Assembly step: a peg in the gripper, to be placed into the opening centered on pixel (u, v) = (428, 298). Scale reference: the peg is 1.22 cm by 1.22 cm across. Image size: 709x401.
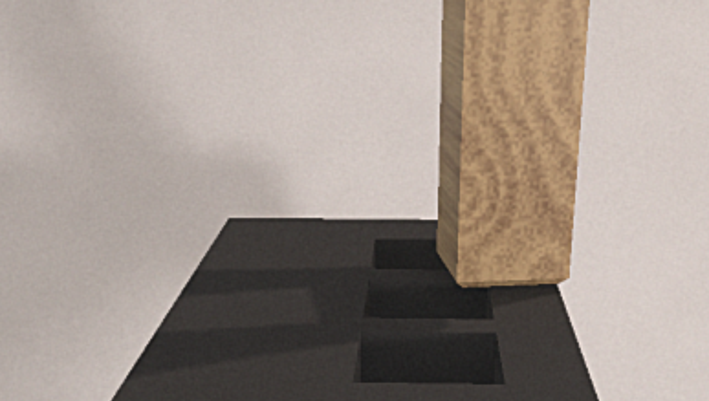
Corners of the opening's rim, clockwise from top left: x=368, y=279, x=487, y=280, x=494, y=319, x=362, y=317
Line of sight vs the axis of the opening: 72°
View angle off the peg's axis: 73°

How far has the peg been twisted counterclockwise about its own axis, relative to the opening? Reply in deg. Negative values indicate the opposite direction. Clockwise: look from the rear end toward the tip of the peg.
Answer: 9

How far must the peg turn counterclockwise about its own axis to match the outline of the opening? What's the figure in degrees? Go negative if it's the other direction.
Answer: -9
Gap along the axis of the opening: 1 mm
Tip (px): x=500, y=271
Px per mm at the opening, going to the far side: 3.0
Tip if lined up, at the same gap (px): x=428, y=292

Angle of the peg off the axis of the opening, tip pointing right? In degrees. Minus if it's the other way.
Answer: 0

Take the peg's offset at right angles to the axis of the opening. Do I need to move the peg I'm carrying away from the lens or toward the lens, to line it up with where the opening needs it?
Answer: I need to move it toward the lens.

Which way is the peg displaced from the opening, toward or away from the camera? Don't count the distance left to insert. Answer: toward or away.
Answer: away

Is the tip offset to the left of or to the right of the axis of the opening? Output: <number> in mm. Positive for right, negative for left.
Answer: 8

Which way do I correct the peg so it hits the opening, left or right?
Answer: left
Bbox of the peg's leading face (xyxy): [444, 256, 559, 287]
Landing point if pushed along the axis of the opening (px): x=499, y=276

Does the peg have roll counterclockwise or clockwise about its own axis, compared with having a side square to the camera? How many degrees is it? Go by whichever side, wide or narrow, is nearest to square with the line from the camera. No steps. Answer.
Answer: Counterclockwise, 14°
